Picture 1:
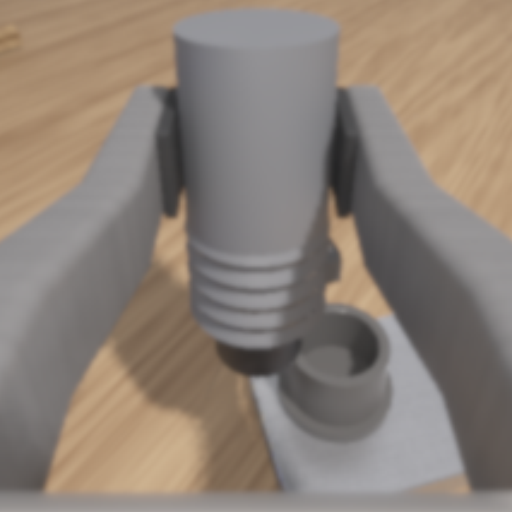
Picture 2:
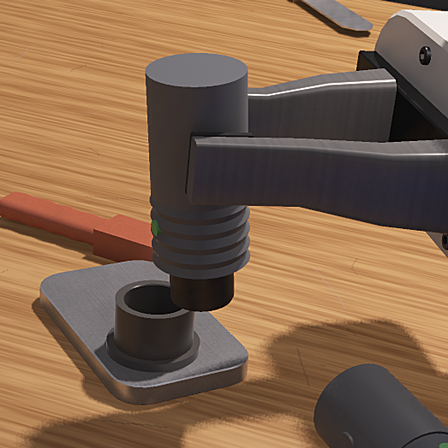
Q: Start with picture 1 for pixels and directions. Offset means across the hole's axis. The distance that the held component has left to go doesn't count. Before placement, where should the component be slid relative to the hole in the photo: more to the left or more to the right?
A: It should be slid more to the right.
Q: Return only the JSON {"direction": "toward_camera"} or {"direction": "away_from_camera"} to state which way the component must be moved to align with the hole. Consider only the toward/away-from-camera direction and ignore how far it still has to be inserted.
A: {"direction": "away_from_camera"}
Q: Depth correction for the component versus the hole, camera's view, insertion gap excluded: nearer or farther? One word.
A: farther
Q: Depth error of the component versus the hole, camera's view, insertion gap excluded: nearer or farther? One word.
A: nearer
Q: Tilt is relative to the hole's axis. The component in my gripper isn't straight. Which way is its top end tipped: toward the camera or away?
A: Away from the camera.
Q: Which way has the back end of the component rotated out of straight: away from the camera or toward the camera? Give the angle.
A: Away from the camera, 5°
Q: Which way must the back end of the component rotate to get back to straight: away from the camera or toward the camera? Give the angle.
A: Toward the camera, 5°
